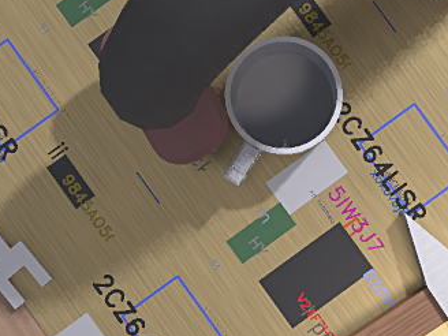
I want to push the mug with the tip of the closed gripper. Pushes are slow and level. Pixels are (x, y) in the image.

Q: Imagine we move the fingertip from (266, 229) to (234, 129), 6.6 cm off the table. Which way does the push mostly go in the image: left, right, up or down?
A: up

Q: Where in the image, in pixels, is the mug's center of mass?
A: (279, 106)

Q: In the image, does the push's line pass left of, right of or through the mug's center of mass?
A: Left of it

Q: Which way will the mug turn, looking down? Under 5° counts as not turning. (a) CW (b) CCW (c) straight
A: a
